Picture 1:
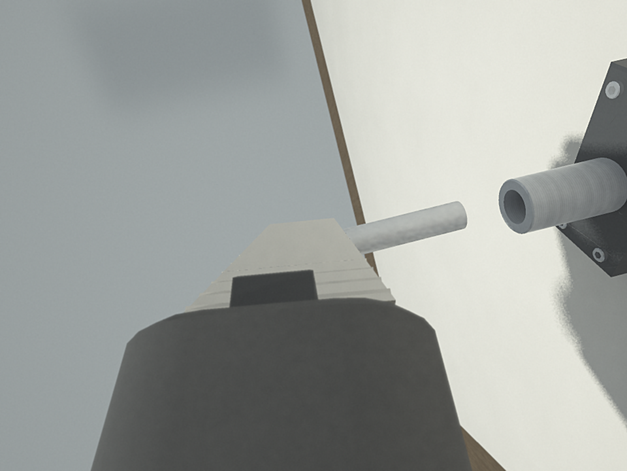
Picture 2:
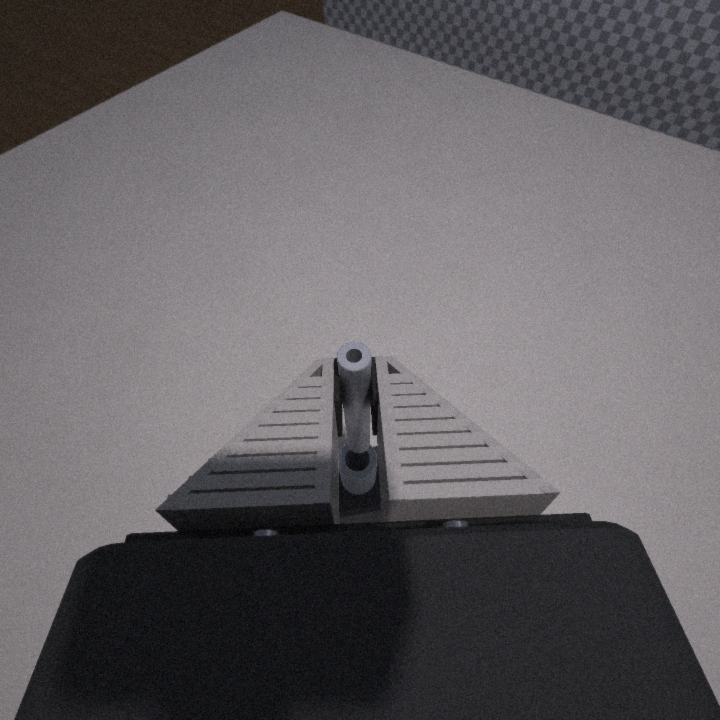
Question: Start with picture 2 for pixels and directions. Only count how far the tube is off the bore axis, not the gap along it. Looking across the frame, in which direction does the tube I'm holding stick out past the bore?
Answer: To the right.
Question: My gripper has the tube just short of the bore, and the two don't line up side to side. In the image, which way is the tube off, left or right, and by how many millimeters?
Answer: Right, 0.8 mm
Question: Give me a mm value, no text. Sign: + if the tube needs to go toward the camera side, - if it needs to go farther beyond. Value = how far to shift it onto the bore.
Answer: 1.3
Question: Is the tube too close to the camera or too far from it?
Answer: Too far
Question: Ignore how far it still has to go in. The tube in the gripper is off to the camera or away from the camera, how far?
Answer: Away from the camera, 1.3 mm.
